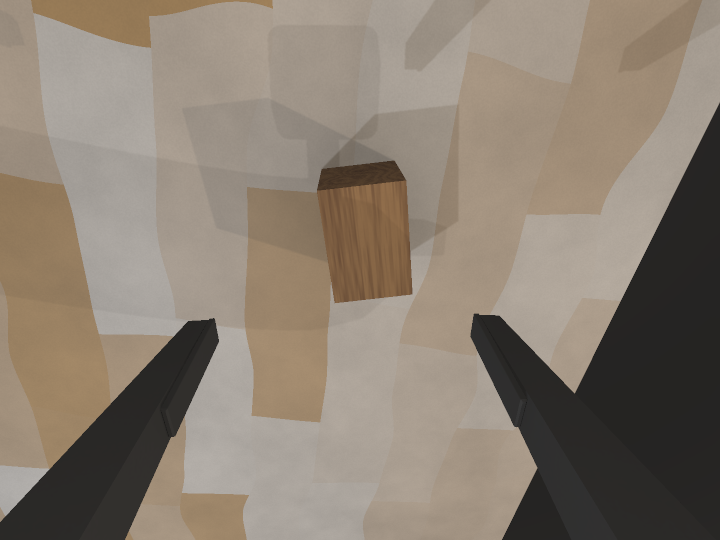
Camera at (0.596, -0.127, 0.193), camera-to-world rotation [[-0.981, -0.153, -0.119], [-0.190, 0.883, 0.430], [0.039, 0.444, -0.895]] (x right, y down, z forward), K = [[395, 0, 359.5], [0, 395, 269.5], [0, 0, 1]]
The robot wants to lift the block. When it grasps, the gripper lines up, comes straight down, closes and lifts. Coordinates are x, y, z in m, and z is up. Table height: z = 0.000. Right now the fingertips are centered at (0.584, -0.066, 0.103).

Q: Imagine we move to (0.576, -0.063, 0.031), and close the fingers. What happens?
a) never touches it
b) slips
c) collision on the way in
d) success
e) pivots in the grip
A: d

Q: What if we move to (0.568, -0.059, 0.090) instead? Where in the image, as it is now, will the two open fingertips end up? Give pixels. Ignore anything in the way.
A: (281, 329) and (502, 325)

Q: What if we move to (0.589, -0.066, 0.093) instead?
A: (208, 309) and (446, 304)

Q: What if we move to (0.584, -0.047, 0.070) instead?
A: (241, 318) and (430, 315)

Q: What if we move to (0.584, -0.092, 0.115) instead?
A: (204, 262) and (525, 258)

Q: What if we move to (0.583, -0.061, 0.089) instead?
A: (234, 317) and (458, 313)

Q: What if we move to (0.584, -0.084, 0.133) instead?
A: (173, 344) and (548, 337)

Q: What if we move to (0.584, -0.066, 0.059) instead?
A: (250, 260) and (437, 258)

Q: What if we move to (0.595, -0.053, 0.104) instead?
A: (177, 363) and (425, 358)
